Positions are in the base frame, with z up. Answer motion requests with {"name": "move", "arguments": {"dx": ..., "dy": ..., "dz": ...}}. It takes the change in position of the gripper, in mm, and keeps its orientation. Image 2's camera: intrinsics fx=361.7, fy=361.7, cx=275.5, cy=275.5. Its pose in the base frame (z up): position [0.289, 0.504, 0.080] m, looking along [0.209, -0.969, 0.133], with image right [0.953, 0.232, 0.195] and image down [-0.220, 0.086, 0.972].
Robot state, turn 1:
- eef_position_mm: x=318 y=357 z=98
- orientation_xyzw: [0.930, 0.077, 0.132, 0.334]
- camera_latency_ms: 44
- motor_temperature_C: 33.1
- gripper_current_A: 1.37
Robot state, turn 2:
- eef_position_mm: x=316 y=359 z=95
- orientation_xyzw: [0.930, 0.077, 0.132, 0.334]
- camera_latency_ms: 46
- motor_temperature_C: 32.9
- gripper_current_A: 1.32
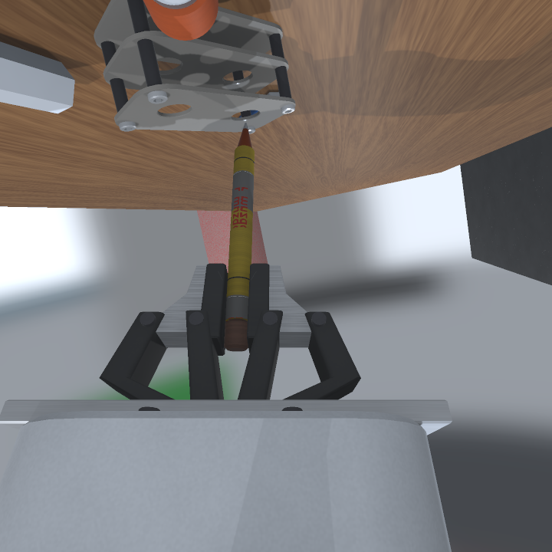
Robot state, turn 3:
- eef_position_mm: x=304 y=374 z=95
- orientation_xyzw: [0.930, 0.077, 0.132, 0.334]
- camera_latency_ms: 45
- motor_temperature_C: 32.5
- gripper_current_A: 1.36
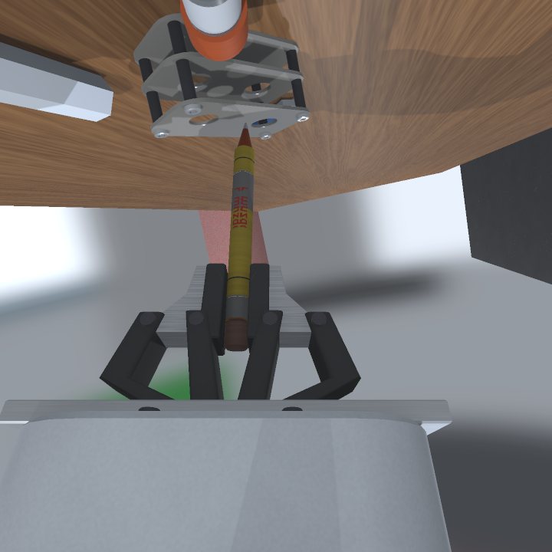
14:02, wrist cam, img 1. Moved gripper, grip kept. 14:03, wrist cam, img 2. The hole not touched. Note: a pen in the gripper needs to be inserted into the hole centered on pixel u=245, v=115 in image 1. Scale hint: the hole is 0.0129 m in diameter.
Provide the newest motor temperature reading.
32.5 C
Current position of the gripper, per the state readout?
x=304 y=374 z=95
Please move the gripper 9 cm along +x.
{"name": "move", "arguments": {"dx": 90, "dy": 0, "dz": 0}}
